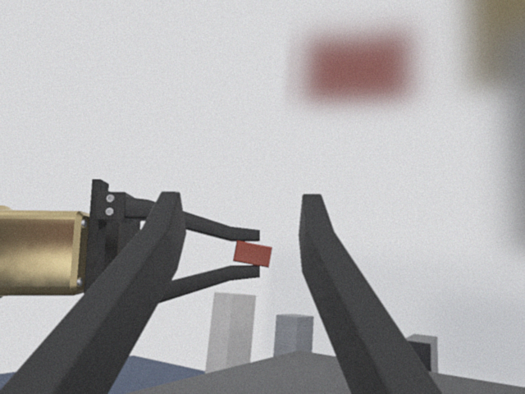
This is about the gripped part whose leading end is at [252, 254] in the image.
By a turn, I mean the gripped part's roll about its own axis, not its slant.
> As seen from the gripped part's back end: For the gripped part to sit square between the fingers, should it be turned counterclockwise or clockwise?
Clockwise
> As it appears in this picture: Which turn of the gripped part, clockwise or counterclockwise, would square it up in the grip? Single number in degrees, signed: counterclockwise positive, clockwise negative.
+10
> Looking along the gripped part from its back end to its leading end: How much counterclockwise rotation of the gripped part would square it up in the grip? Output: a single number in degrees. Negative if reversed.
-10
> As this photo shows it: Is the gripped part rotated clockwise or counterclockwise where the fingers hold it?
Clockwise
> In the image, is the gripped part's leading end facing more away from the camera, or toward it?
Toward
